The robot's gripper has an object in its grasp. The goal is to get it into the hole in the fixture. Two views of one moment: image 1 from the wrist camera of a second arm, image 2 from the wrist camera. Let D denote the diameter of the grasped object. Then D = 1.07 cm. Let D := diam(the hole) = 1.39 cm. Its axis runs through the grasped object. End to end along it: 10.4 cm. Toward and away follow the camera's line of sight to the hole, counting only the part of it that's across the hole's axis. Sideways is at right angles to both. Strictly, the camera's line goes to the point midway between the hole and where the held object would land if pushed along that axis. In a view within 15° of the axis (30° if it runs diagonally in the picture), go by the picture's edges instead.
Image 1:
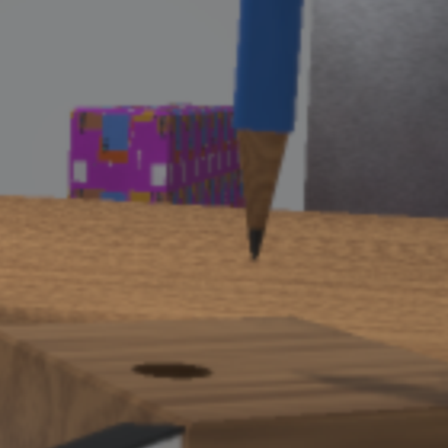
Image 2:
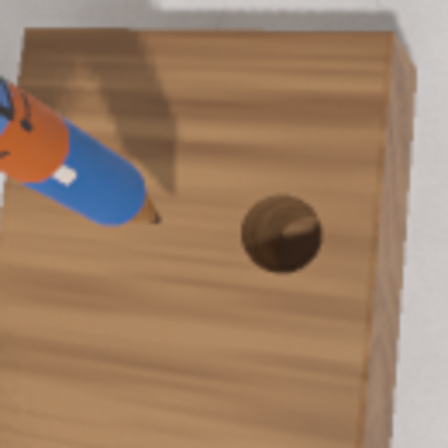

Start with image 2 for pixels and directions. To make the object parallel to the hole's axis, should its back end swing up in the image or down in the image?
down

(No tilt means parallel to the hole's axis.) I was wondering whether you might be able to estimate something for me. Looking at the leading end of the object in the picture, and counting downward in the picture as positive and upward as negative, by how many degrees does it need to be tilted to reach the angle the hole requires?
-2°

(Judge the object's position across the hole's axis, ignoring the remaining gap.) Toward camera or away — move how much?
14 mm toward the camera.

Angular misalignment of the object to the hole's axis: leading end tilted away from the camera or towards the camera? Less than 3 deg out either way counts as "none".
none
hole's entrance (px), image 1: (172, 370)
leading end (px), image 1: (254, 260)
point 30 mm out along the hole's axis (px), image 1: (179, 193)
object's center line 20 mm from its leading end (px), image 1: (262, 145)
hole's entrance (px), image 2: (281, 234)
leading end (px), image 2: (158, 220)
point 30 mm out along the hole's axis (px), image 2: (235, 208)
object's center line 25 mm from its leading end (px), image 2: (107, 189)
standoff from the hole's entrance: 18 mm
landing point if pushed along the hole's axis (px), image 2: (190, 234)
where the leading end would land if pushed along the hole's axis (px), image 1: (249, 364)
